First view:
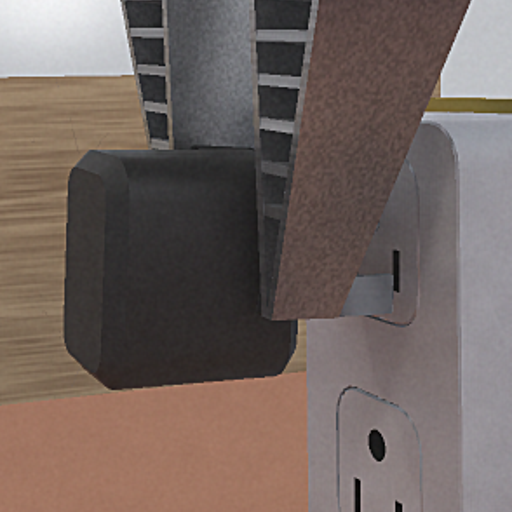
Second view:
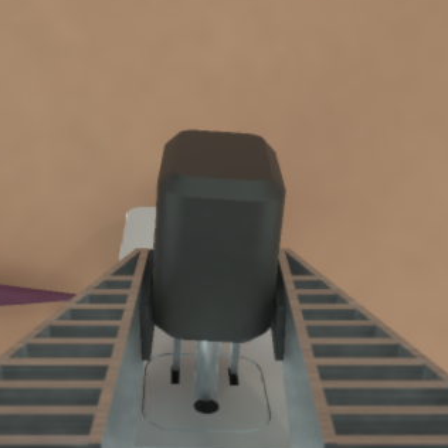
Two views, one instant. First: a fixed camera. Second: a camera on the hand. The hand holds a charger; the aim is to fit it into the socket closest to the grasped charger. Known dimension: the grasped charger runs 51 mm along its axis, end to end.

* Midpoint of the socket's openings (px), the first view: (374, 235)
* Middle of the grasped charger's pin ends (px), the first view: (372, 254)
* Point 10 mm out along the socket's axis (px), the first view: (322, 239)
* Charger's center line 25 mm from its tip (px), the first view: (238, 260)
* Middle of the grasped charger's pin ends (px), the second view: (204, 378)
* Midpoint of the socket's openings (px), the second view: (205, 389)
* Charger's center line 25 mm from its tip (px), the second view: (212, 275)
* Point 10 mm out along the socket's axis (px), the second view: (208, 348)
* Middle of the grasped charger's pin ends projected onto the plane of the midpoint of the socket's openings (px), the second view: (204, 380)
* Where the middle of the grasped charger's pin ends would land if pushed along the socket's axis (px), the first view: (374, 254)

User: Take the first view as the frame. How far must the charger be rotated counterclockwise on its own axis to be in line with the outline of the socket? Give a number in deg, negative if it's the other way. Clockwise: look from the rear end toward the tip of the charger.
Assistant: 3

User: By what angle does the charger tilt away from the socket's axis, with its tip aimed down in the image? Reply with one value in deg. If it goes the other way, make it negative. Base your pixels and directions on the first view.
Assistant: 2

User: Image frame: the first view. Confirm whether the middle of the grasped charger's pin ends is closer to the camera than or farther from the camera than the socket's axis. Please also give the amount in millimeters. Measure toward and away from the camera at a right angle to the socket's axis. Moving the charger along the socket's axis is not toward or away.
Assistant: 1 mm farther

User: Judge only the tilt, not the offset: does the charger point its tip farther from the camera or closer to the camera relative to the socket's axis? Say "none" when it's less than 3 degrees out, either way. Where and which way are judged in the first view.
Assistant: none
